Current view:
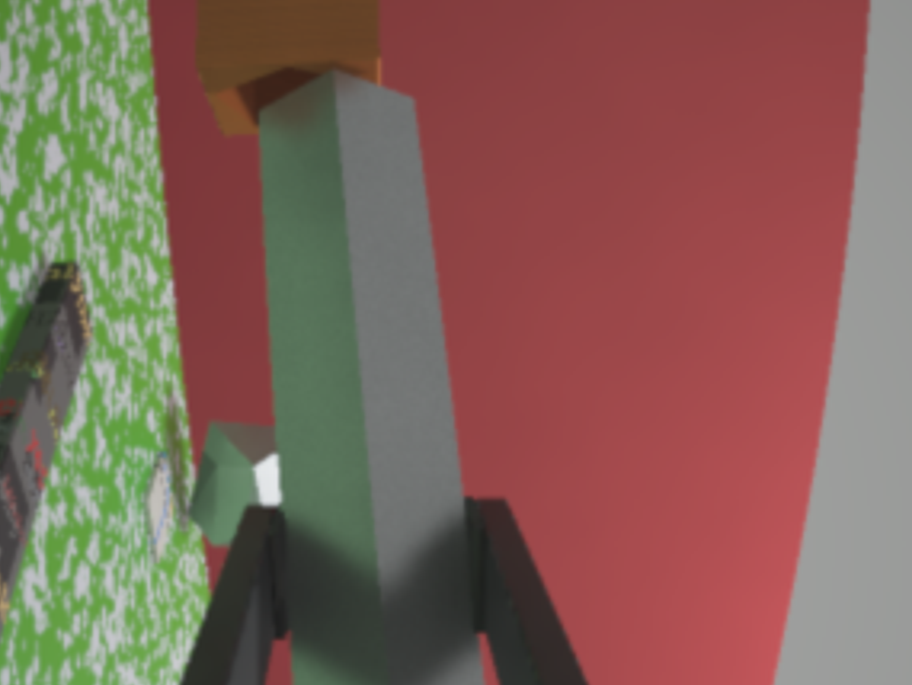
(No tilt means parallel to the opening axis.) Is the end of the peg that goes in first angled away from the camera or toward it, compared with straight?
away

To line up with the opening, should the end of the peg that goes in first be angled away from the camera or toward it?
toward

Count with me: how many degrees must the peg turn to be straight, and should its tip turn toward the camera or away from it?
15.0 degrees, toward the camera.

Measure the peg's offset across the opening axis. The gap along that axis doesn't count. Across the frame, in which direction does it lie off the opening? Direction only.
right

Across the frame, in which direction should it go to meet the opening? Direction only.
left

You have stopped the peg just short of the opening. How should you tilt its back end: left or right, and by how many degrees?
Left, 2.8°

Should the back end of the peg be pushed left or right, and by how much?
Left, 2.8°
